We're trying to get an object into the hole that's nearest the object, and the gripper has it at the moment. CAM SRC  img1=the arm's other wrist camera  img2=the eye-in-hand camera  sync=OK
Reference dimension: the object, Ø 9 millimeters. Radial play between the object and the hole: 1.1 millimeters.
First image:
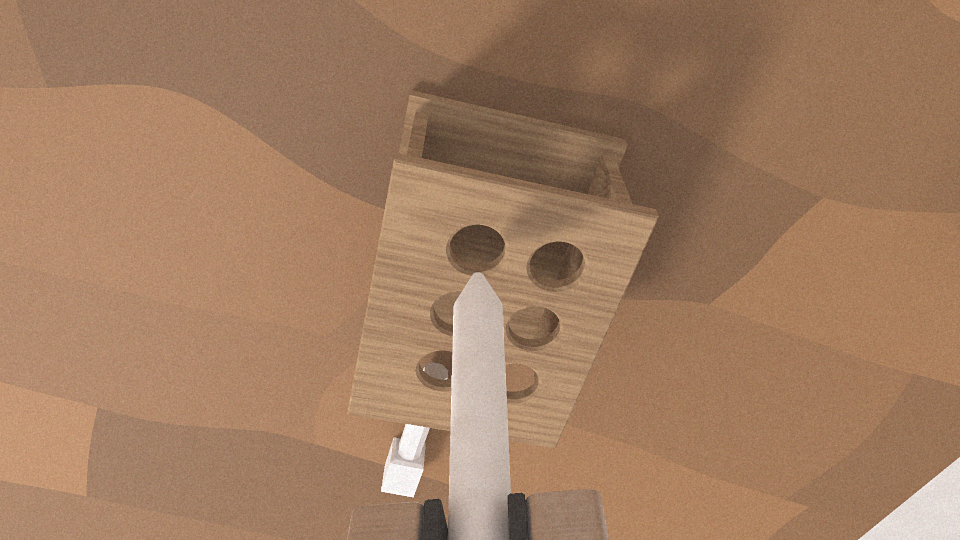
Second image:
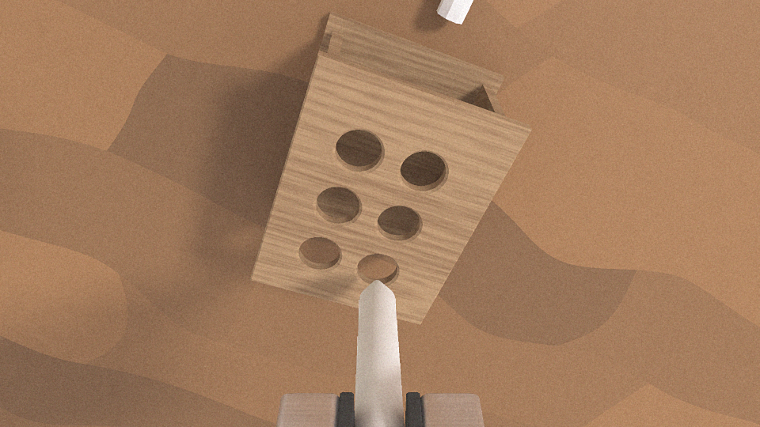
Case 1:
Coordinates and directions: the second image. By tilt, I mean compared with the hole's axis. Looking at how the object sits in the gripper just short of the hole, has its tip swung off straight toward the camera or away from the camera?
Its tip has swung 11° away from the camera.
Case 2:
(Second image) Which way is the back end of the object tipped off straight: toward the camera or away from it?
The back end is tipped toward the camera.
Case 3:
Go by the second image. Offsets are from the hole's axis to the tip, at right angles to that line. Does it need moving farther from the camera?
Yes.
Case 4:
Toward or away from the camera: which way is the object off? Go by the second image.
Toward the camera
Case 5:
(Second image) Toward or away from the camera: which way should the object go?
Away from the camera
